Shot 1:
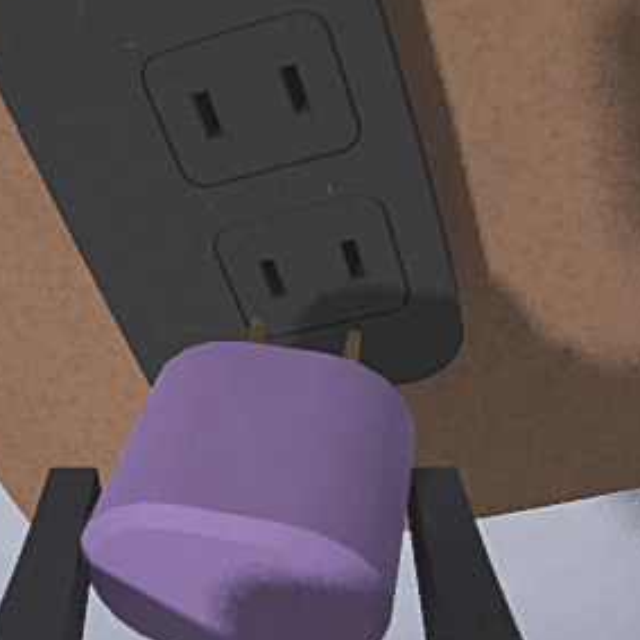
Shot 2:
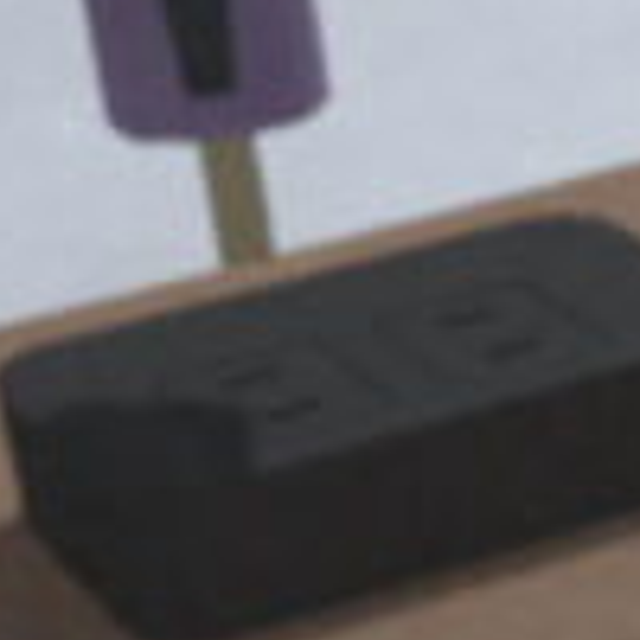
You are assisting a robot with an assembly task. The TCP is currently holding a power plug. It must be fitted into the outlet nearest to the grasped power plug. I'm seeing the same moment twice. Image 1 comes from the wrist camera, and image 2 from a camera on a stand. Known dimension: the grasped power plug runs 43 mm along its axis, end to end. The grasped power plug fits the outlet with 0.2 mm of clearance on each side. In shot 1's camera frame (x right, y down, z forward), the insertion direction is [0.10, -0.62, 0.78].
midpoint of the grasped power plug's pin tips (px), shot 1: (306, 342)
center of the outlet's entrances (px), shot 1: (312, 270)
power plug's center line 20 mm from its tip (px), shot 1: (276, 445)
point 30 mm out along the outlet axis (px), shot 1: (301, 402)
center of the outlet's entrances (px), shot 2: (272, 393)
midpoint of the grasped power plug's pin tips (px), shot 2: (247, 249)
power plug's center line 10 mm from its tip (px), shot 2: (231, 163)
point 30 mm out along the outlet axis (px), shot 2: (227, 150)
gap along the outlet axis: 18.1 mm
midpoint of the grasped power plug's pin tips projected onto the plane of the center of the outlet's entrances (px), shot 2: (273, 392)
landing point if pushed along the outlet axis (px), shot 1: (312, 269)
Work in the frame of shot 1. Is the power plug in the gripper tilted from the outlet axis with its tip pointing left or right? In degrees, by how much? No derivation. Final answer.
7° right
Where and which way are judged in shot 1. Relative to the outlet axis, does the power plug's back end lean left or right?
left
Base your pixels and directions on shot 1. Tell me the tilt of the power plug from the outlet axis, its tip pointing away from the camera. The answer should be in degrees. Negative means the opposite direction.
-1
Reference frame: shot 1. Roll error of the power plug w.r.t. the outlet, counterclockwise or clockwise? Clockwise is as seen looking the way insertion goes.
clockwise
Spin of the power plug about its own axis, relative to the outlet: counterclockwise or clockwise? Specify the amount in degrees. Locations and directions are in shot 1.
19° clockwise
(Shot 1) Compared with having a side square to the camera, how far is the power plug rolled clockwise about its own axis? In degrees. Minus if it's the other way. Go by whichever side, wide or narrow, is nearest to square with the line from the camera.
-11
